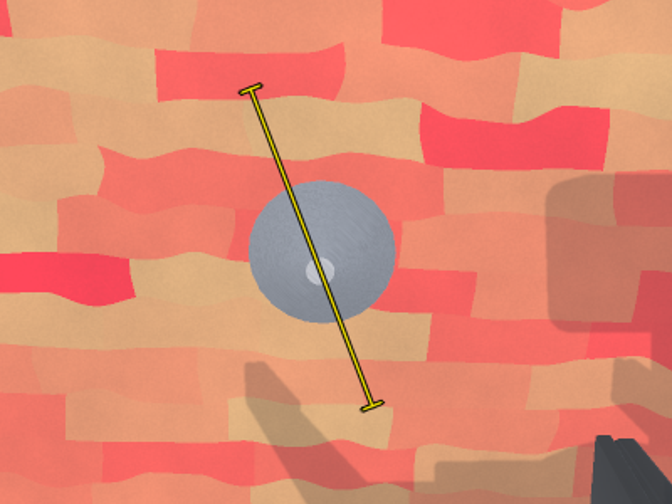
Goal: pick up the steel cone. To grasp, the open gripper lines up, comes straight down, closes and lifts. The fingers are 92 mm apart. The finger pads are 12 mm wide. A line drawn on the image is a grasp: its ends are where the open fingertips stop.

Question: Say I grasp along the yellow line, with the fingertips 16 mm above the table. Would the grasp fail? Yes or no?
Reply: Yes
